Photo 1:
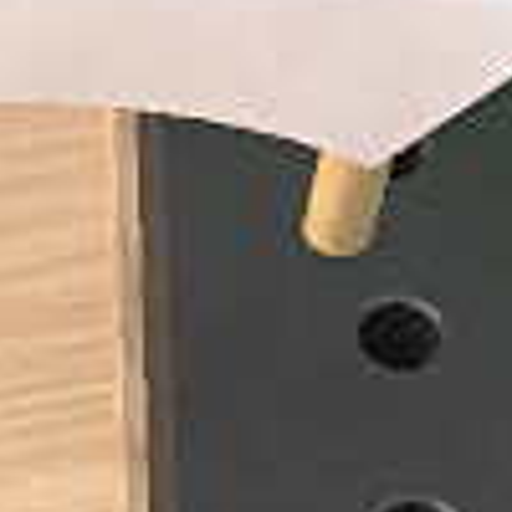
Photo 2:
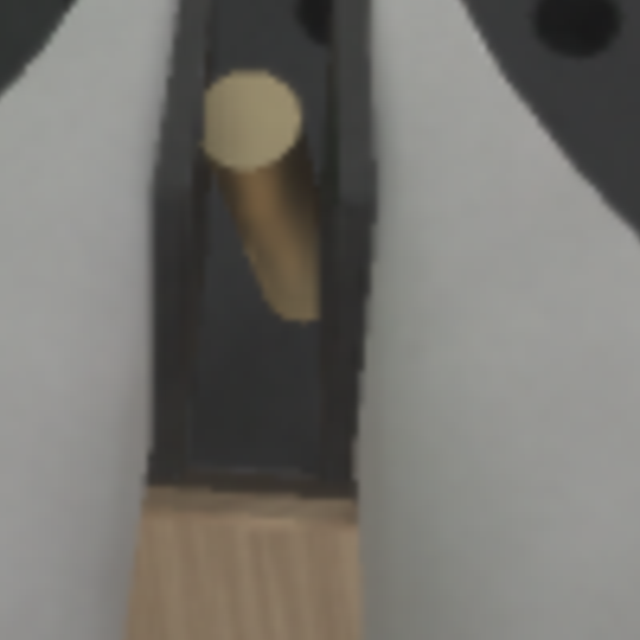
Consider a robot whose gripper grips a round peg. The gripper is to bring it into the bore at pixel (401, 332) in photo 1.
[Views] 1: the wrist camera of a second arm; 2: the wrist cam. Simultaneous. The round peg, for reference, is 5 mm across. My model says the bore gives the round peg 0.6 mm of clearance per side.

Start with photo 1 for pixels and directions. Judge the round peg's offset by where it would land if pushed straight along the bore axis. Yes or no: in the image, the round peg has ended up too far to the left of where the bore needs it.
Yes

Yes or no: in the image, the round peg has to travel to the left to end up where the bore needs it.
No
